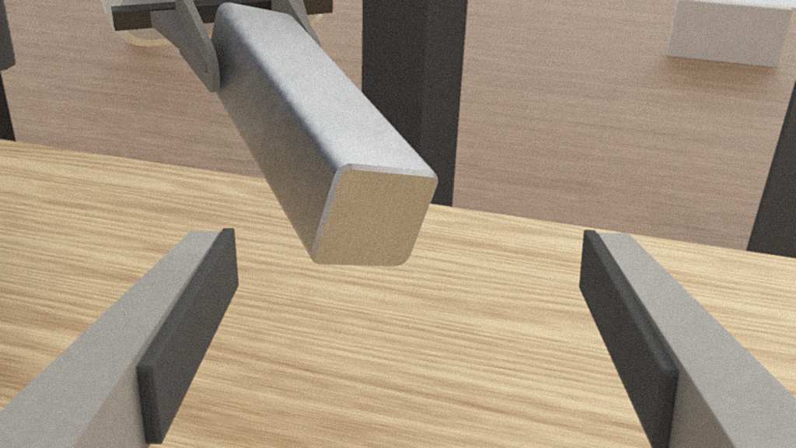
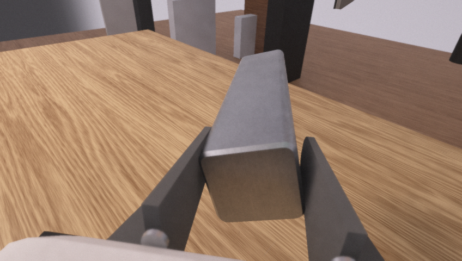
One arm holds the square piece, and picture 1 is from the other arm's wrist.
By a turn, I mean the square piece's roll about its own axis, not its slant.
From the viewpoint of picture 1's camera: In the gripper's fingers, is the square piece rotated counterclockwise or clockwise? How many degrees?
Clockwise, 15°

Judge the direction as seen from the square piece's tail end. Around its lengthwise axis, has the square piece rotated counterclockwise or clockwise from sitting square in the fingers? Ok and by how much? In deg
Counterclockwise, 15°
